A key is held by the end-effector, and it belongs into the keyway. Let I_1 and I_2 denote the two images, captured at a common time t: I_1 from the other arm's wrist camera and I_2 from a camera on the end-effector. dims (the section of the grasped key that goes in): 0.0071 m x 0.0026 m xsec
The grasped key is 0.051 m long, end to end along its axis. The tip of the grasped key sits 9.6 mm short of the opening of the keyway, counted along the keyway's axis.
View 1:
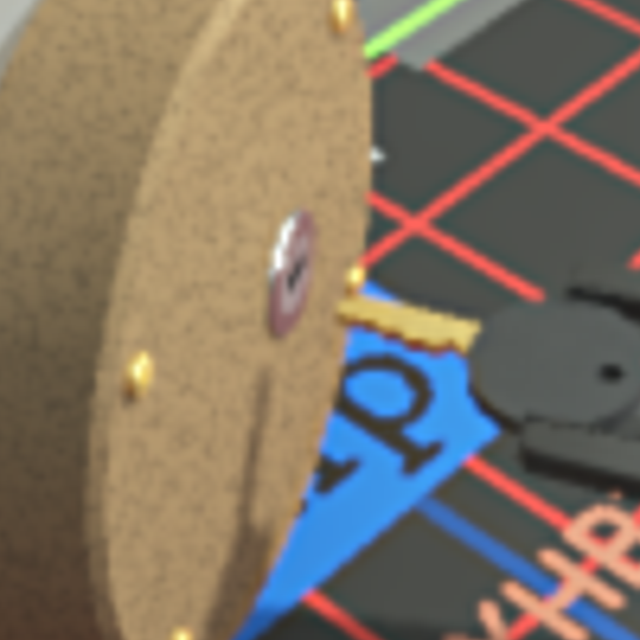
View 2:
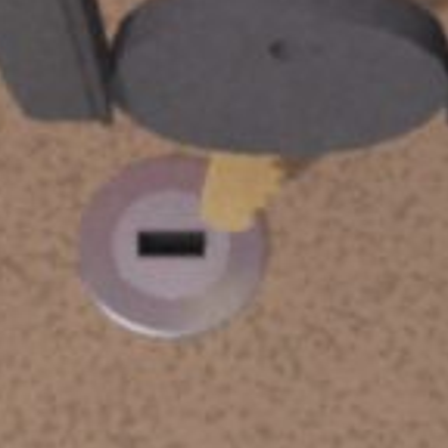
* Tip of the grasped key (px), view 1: [337, 310]
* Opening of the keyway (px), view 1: [294, 274]
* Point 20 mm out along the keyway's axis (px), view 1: [413, 298]
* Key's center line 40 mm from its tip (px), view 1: [577, 373]
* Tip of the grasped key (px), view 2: [232, 219]
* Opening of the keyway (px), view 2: [171, 244]
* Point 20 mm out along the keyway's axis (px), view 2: [165, 175]
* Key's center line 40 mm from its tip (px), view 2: [285, 57]
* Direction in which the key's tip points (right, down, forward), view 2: [-0.14, 0.24, 0.96]
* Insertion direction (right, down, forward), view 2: [-0.04, 0.27, 0.96]
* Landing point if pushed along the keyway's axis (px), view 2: [231, 249]
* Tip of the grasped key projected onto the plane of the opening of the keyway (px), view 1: [280, 299]
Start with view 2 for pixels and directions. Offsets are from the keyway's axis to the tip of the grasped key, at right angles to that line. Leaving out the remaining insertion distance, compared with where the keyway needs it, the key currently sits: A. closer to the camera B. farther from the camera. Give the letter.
A
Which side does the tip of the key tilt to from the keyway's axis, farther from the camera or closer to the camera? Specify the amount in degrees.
Farther, 1.8°
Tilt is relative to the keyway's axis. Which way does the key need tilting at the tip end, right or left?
Right
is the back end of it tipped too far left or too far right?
right
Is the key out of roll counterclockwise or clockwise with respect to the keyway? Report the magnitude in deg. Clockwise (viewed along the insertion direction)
0.0°
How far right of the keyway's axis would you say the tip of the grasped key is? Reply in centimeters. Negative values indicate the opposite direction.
0.67
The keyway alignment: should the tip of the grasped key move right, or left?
Left
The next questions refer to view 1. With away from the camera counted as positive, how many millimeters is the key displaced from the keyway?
-5.1 mm
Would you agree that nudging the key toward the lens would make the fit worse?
Yes
